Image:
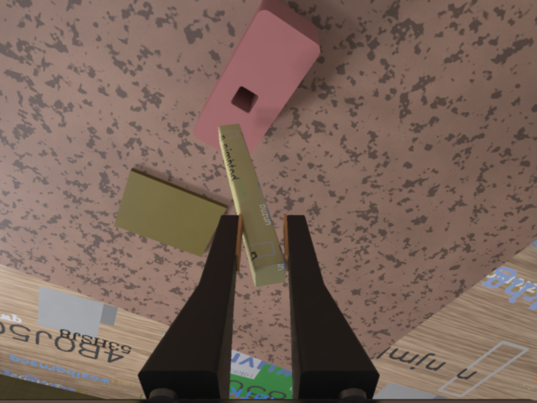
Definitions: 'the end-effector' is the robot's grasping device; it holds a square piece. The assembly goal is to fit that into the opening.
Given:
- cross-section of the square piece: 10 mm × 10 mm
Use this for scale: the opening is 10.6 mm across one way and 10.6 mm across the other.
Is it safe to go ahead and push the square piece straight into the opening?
No. Swing the square piece's back end 17 deg to the left, pivoting on its tip. Roll it 31 deg clockwise, as seen from its back end. Shift the square piece 2.7 mm to the right and 9.0 mm toward the viewer. Then push it straight in.
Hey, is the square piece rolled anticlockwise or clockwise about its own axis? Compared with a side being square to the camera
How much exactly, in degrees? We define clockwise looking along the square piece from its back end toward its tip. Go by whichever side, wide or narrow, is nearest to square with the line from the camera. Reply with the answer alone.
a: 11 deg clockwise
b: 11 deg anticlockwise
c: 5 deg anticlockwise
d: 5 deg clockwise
a
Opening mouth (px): x=245, y=99
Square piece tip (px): x=229, y=133
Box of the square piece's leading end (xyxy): [218, 123, 240, 144]
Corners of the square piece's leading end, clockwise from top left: x=218, y=125, x=239, y=123, x=240, y=141, x=219, y=144
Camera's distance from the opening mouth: 20.3 cm
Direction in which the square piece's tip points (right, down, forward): [-0.22, -0.64, 0.74]
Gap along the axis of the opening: 20.6 mm
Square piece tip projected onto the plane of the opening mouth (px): x=235, y=114
